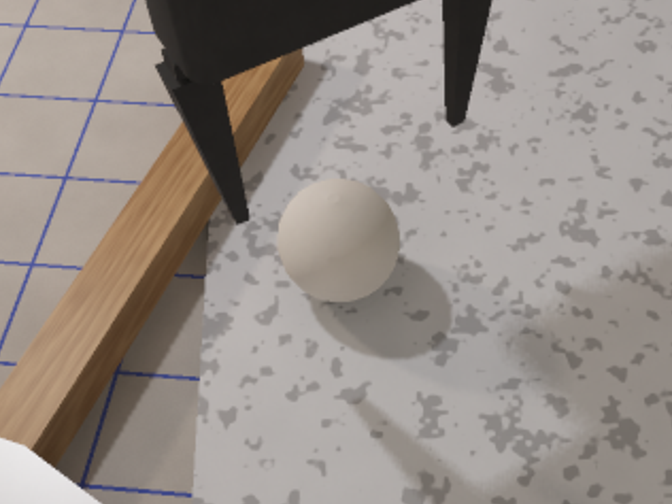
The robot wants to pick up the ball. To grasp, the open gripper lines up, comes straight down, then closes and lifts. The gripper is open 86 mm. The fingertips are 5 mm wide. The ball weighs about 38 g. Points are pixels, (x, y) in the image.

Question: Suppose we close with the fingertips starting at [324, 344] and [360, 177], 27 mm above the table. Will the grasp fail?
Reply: No
